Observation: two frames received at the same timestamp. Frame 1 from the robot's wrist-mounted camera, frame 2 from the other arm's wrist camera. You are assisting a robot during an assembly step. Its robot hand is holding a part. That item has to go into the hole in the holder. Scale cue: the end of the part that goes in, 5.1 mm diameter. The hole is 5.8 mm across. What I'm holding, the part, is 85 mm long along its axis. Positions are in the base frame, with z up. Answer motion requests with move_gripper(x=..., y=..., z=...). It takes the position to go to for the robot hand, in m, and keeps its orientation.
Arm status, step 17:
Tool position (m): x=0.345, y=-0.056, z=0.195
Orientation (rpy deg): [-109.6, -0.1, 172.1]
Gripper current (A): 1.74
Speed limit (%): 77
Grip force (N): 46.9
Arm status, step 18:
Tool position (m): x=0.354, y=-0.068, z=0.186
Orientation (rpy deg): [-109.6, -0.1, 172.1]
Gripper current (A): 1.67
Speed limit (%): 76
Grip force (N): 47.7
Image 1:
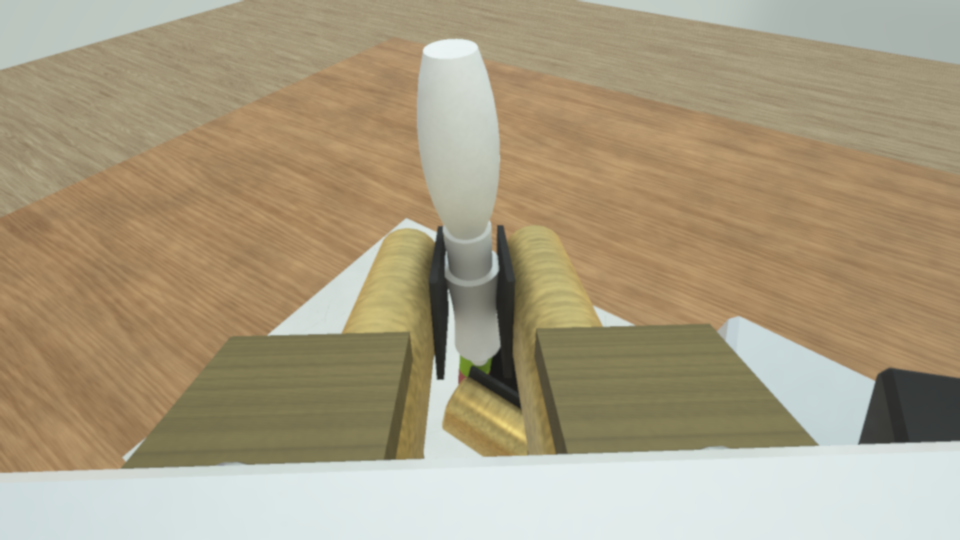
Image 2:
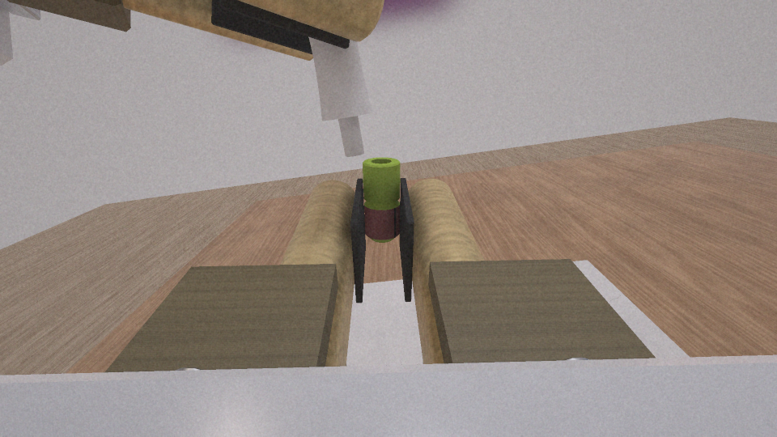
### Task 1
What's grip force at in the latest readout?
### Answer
47.7 N
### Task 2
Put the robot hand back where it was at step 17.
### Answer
move_gripper(x=0.345, y=-0.056, z=0.195)
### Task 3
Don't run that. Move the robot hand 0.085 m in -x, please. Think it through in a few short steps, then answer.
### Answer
Now at x=0.354, y=-0.068, z=0.186
Move by x=-0.085, y=0.000, z=0.000
x: 0.354 - 0.085 = 0.269
y: -0.068 + 0.000 = -0.068
z: 0.186 + 0.000 = 0.186
Answer: move_gripper(x=0.269, y=-0.068, z=0.186)
